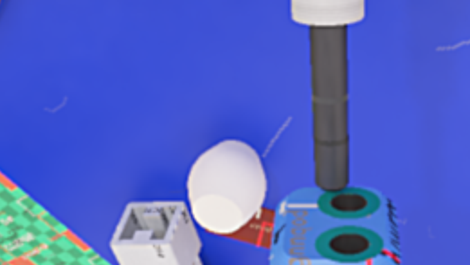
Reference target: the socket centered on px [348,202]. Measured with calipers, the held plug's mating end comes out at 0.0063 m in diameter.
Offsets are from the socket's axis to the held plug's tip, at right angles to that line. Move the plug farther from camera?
No
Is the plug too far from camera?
Yes
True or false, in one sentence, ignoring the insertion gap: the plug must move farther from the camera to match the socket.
False, it must not move farther from the camera.
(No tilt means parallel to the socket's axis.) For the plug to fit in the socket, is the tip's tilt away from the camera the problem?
No
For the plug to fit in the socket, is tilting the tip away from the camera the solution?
Yes
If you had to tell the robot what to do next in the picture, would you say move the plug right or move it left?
I'd say move it right.
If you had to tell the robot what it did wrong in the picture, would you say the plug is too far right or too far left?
I'd say it's too far left.
